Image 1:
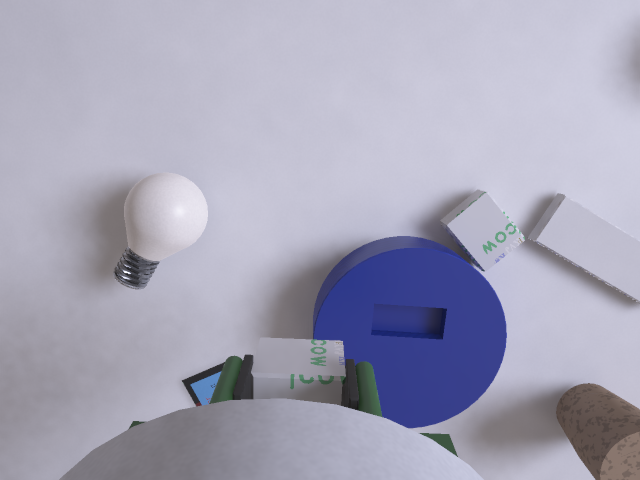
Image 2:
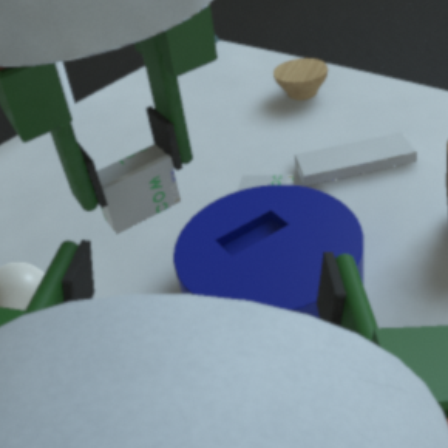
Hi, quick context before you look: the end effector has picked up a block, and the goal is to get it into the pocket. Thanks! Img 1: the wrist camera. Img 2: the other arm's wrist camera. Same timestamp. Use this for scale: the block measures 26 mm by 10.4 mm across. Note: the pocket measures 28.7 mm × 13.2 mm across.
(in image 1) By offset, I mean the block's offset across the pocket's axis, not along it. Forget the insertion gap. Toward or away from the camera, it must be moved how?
Away from the camera
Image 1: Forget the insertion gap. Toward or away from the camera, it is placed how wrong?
Too much toward the camera
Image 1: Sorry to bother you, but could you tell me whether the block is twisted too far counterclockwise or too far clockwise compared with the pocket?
Counterclockwise
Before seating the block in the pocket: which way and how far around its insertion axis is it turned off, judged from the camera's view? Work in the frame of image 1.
counterclockwise 2°
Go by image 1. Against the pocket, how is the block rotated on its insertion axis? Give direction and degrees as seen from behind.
Anticlockwise 2°
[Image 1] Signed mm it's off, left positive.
39 mm
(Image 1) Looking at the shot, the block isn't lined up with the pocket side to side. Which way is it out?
Left
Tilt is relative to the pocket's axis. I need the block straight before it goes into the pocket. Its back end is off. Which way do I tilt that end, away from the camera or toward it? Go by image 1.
Toward the camera.
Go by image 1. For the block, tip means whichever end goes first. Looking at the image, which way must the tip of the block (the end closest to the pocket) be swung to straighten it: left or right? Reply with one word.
left
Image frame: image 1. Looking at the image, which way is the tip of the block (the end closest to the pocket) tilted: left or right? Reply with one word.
right
